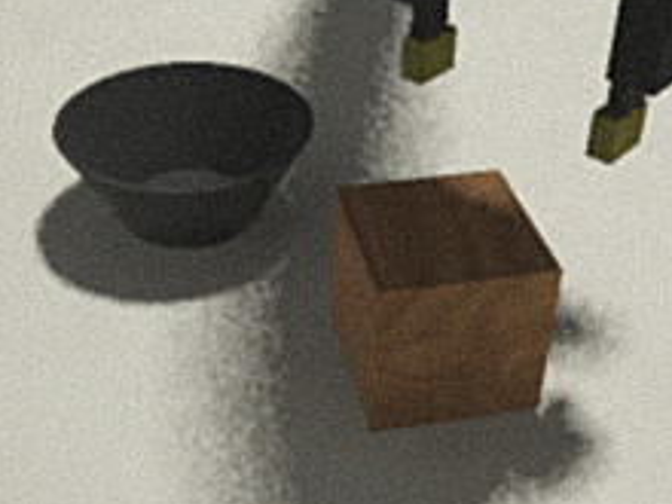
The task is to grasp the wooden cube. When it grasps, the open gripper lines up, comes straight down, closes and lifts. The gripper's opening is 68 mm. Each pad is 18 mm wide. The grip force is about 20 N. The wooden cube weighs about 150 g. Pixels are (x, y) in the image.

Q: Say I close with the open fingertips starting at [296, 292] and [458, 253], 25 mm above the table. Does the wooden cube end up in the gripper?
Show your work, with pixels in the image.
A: Way in: a finger hits the wooden cube at [482, 185].
Answer: No
